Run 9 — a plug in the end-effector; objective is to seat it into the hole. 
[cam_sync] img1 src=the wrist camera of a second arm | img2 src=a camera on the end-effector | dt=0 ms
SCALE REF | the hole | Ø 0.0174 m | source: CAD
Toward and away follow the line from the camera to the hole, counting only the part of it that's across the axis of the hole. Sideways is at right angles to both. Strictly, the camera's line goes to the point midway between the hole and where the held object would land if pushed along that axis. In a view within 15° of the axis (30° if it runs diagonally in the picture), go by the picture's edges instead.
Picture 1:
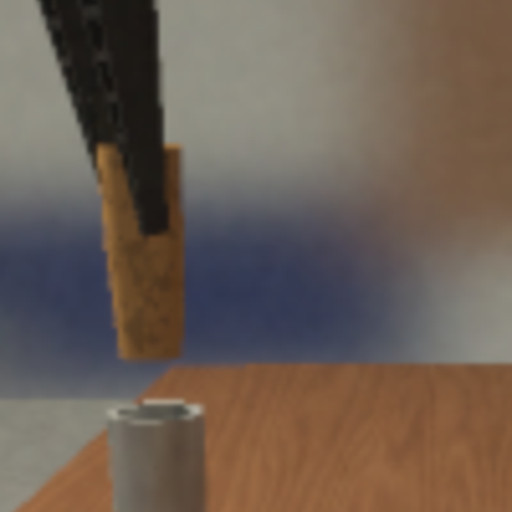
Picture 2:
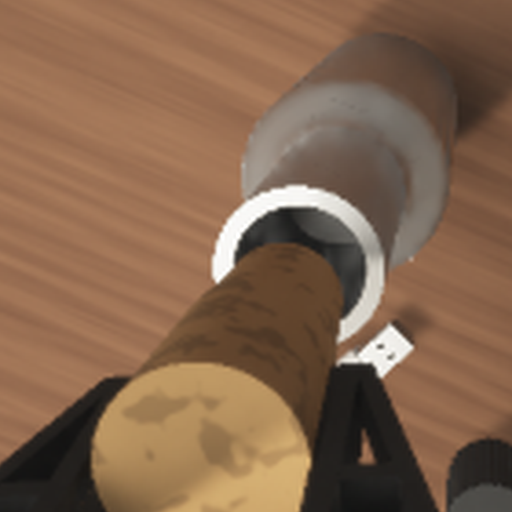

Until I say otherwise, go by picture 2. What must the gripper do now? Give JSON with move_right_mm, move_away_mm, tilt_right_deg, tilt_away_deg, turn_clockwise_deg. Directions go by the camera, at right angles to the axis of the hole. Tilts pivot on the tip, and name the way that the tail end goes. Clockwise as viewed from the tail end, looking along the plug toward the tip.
{"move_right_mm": 0.0, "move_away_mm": 0.1, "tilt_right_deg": 0, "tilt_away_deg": 0, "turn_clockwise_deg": 0}
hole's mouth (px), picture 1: (154, 411)
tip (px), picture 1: (151, 356)
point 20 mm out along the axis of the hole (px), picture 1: (149, 322)
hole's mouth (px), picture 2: (299, 270)
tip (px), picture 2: (283, 299)
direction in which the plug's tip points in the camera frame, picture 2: [0.01, -0.19, 0.98]
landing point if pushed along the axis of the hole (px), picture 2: (299, 269)
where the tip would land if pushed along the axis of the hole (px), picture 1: (155, 411)
